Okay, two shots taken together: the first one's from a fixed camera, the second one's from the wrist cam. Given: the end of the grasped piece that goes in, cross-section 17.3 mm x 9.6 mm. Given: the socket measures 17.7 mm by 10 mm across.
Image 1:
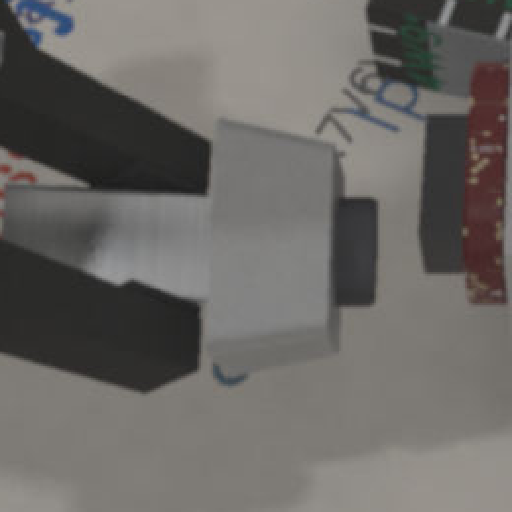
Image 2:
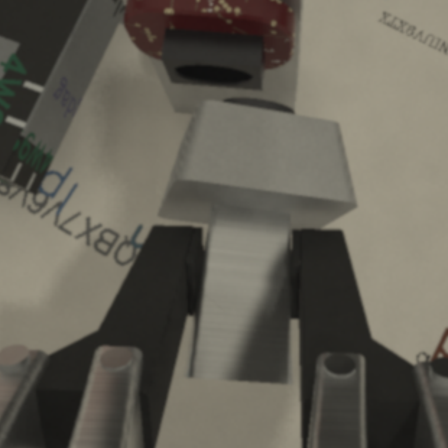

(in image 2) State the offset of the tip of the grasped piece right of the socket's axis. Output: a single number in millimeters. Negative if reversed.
10.7
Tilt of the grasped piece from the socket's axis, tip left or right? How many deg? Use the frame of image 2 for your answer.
left, 2 deg
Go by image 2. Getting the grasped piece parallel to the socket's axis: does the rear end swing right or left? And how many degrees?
left, 2 deg
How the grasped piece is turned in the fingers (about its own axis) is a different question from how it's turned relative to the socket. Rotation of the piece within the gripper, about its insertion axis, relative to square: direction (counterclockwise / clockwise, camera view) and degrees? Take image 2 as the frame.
clockwise, 16°
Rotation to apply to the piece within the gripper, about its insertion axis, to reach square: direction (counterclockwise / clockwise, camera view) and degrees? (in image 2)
counterclockwise, 16°
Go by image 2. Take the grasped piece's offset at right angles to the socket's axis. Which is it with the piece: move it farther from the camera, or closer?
Move it farther from the camera, 2.1 mm.
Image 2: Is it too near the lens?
Yes
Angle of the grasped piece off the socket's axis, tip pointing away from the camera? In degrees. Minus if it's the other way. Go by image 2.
3
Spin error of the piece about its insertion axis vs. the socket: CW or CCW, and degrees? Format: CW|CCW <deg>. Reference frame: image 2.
CW 16
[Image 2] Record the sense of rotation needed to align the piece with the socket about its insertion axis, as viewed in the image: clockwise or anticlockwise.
anticlockwise
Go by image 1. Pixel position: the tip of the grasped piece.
(376, 251)
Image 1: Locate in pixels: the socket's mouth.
(425, 193)
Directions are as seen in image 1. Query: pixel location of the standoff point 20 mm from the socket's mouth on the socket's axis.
(301, 192)
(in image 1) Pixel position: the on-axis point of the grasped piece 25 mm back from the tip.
(215, 251)
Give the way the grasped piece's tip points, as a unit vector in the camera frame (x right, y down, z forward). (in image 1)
[1.00, 0.01, 0.05]
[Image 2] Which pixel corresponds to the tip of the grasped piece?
(258, 107)
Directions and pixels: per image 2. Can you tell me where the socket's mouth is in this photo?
(213, 75)
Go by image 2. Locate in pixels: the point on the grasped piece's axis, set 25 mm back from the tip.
(250, 217)
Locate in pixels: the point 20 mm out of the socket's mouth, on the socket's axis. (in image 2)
(202, 160)
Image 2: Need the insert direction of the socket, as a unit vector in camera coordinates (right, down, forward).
[0.10, -0.97, 0.24]
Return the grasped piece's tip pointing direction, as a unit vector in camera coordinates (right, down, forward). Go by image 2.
[0.07, -0.95, 0.29]
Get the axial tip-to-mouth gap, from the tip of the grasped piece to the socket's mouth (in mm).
7.1 mm
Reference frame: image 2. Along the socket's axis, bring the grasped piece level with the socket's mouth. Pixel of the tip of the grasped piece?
(261, 77)
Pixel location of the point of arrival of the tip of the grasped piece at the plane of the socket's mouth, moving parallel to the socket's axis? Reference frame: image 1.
(421, 252)
